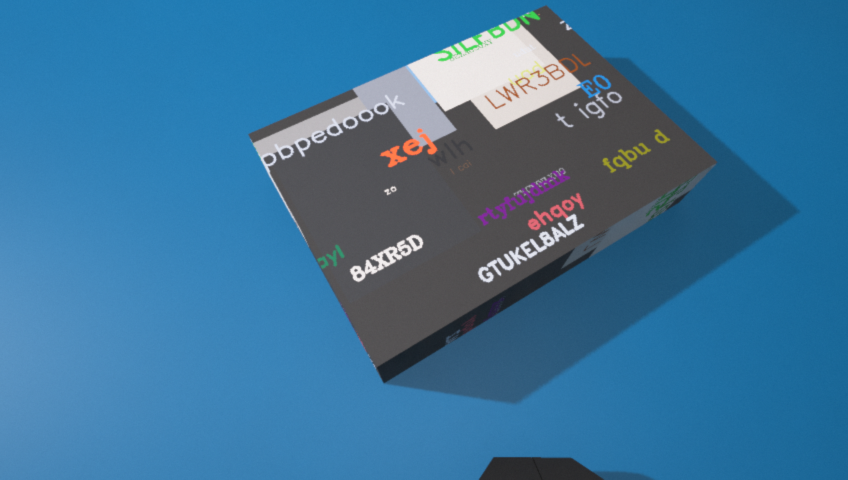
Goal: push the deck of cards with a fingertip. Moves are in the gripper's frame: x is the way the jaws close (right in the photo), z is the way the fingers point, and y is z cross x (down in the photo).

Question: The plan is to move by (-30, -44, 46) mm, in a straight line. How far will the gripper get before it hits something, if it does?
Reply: About 25 mm

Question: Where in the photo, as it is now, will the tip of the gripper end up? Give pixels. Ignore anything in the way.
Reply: (384, 180)

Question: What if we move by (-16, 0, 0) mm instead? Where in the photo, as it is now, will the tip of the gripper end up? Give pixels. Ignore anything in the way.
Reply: (444, 464)
